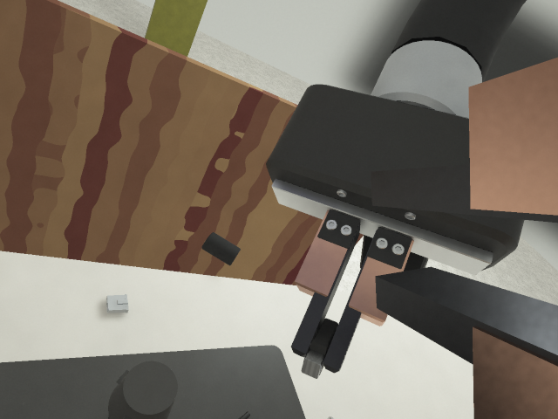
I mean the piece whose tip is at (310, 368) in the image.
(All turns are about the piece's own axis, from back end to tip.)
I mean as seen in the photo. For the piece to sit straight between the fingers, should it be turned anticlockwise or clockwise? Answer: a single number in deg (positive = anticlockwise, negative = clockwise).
-4
